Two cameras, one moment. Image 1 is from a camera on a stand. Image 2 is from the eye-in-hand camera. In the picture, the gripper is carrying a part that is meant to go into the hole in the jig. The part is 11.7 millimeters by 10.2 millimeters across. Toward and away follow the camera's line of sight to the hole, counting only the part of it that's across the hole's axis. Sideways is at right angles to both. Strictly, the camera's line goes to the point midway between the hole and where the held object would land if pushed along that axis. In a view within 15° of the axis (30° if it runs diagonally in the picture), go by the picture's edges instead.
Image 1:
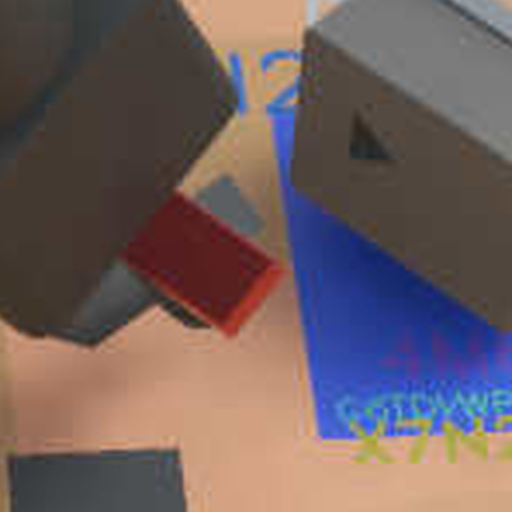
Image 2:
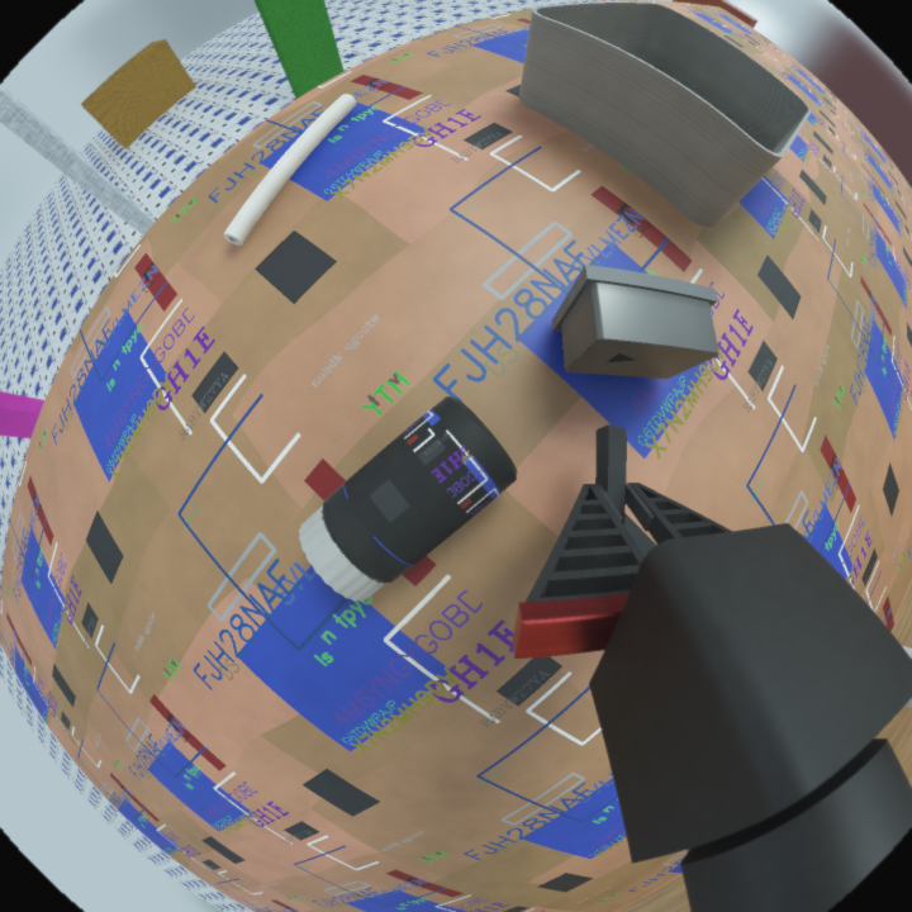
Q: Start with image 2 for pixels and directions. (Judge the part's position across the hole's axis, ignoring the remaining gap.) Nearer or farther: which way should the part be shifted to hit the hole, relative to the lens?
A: Farther
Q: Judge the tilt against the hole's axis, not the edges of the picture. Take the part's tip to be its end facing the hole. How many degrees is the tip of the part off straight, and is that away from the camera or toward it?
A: 2°, away from the camera
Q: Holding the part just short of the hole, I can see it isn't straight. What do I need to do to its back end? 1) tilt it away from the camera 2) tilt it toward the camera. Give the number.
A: 1
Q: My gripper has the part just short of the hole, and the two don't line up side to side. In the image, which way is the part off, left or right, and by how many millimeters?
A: Left, 6 mm
